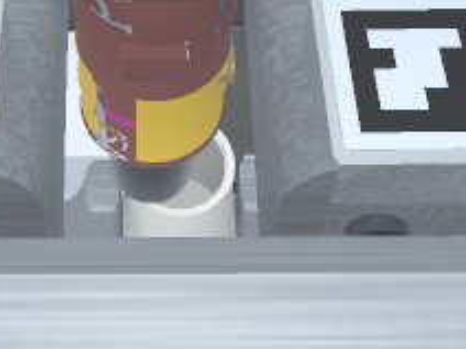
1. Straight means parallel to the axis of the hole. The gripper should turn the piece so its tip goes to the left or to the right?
So the tip goes to the right.

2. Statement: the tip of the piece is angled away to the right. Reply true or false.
false

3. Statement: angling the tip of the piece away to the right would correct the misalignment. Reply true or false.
true

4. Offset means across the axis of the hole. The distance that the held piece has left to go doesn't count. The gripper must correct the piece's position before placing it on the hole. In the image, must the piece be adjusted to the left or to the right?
To the right

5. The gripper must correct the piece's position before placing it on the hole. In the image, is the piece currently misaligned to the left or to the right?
To the left

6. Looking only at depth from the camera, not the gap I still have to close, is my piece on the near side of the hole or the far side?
It's on the near side.
